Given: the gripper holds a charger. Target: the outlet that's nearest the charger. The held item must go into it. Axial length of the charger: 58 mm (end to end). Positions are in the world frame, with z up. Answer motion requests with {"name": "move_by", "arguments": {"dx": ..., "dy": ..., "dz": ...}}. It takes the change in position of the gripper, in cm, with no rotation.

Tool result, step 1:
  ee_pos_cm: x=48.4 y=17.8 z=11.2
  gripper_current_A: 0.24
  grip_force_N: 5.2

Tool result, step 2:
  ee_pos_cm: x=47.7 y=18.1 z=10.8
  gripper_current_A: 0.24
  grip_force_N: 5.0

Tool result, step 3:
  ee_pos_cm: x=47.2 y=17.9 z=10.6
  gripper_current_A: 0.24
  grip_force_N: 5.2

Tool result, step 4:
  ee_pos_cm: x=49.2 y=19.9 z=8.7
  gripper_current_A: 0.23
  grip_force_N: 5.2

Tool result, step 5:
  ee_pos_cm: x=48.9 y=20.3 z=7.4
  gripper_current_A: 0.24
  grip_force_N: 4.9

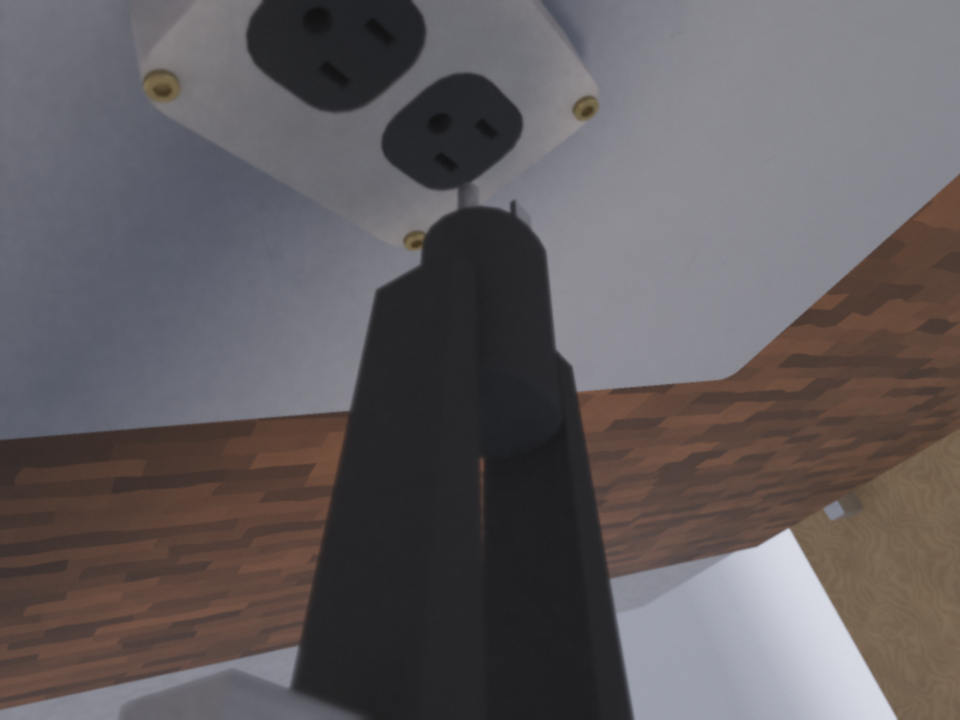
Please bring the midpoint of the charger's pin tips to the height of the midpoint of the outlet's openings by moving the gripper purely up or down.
{"name": "move_by", "arguments": {"dx": 0.0, "dy": 0.0, "dz": -2.2}}
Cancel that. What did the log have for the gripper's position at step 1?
x=48.4 y=17.8 z=11.2
